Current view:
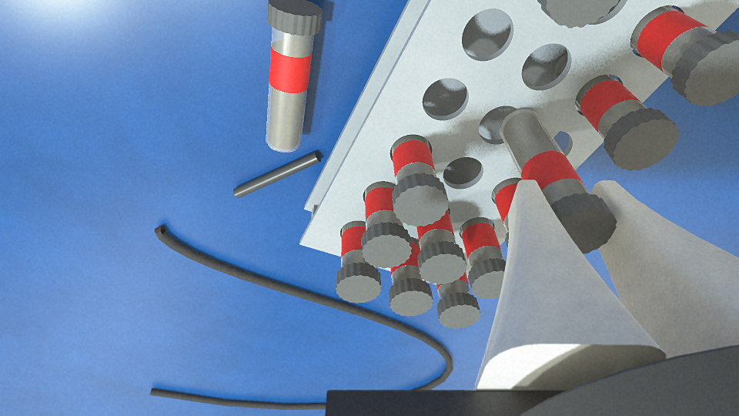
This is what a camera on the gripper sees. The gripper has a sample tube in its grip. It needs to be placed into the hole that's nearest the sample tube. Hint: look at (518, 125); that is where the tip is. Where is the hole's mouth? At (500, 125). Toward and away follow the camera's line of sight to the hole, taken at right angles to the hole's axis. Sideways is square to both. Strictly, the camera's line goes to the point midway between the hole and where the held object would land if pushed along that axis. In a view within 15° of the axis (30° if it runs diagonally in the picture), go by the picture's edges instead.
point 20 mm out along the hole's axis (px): (517, 157)
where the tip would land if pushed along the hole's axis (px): (518, 125)
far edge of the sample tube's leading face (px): (525, 137)
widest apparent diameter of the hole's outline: 47 px
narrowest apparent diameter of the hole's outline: 36 px
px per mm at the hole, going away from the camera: 2.2
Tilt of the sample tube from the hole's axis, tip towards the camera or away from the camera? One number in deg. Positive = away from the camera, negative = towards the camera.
0
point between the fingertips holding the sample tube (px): (559, 197)
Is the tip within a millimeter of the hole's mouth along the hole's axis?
yes
